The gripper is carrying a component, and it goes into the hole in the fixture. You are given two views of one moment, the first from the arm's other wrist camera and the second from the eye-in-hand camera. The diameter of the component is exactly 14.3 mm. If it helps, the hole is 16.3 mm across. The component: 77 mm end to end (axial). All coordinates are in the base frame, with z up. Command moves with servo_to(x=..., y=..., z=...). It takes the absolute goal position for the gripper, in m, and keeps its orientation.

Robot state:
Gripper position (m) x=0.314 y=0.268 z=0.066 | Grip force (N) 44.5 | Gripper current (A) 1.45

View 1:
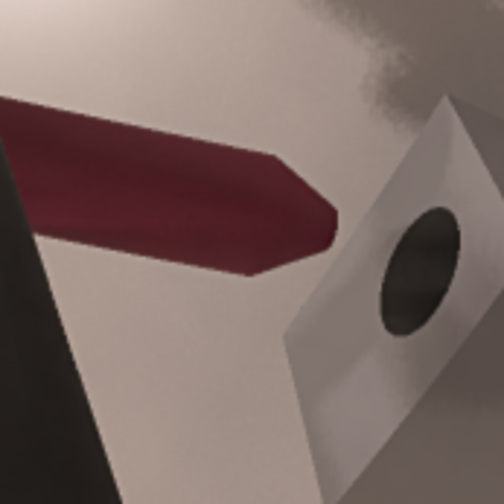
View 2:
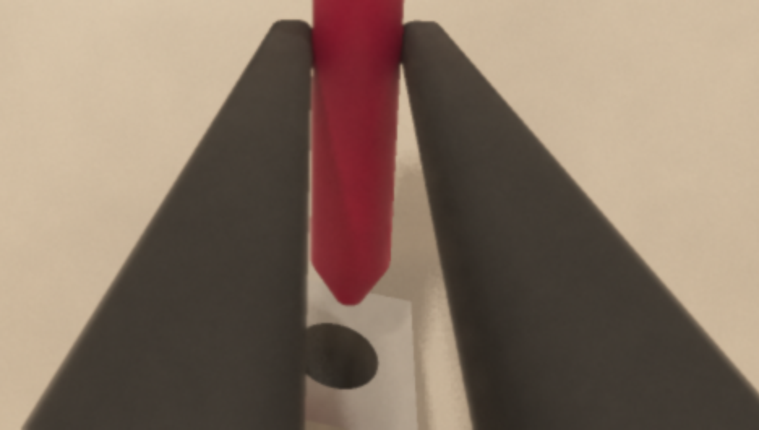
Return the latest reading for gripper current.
1.45 A
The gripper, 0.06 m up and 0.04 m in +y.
servo_to(x=0.314, y=0.308, z=0.126)
